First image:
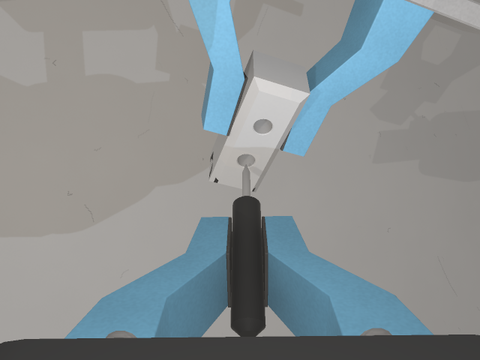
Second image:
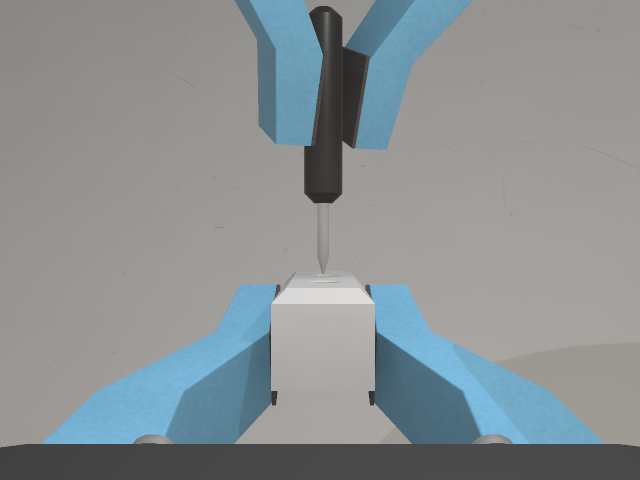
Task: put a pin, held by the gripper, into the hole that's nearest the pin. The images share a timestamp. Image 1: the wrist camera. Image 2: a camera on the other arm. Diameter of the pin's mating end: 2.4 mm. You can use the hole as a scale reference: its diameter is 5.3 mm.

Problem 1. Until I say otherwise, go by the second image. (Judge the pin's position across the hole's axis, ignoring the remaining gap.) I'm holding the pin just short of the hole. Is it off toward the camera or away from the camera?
It's off away from the camera.
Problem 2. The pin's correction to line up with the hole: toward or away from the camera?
Toward
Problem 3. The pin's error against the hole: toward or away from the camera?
Away
